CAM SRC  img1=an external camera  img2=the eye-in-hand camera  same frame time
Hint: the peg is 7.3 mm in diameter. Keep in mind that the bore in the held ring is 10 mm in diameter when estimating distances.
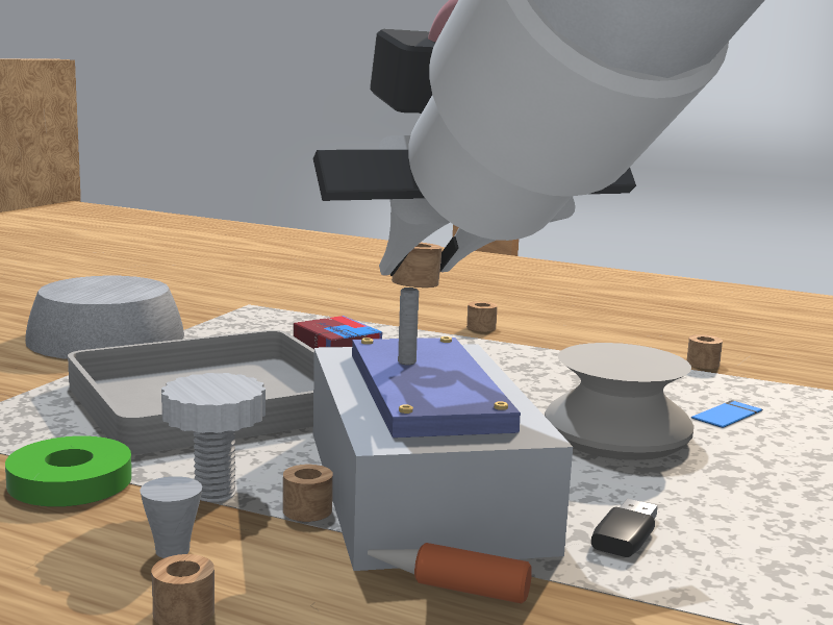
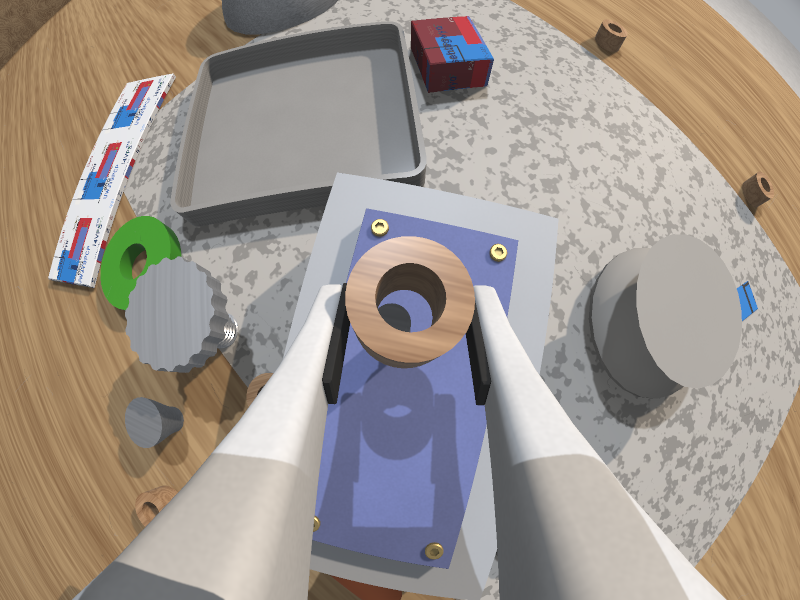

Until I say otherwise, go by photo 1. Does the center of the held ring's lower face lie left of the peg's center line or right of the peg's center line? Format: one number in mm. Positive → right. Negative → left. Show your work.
Lower end at [415, 283], peg at [409, 289]
Gap along the axis ≈ 2.0 mm
Pushed straight on, it lands at [414, 288]
Its miss has a component of 5.2 px right
Scale that way ≈ 2.57 px/mm
Offset = 5.2 / 2.57 = 2.0 mm
Answer: 2.0
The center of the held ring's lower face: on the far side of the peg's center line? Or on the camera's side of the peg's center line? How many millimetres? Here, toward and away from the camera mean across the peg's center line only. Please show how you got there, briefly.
Lower end at [415, 283], peg at [409, 289]
Gap along the axis ≈ 2.0 mm
Pushed straight on, it lands at [414, 288]
Its miss has a component of 0.9 px away from the camera
Scale that way ≈ 0.58 px/mm
Offset = 0.9 / 0.58 = 1.6 mm
Answer: 1.6 mm to the far side
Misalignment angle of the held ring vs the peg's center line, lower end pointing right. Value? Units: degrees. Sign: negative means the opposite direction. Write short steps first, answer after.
Lower end at [415, 283]
10 mm back along its center line: [417, 257]
If it were straight, that would be at [416, 258]
The difference has a component of 1.3 px right
At about 2.58 px/mm, that's 1.3 / 2.58 = 0.5 mm
Its top leans asin(0.5 / 10) = 3° that way, so its lower end points left
Answer: -3
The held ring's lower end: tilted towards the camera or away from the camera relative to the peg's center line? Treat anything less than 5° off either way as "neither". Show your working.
Lower end at [415, 283]
10 mm back along its center line: [417, 257]
If it were straight, that would be at [416, 258]
The difference has a component of 0.2 px away from the camera
At about 0.51 px/mm, that's 0.2 / 0.51 = 0.4 mm
Its top leans asin(0.4 / 10) = 2° that way, so its lower end points towards the camera
Answer: neither
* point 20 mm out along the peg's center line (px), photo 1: [411, 238]
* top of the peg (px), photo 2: [391, 321]
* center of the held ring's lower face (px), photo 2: [404, 317]
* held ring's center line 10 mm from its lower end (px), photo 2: [408, 304]
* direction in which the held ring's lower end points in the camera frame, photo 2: [-0.05, 0.23, 0.97]
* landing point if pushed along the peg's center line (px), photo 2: [404, 318]
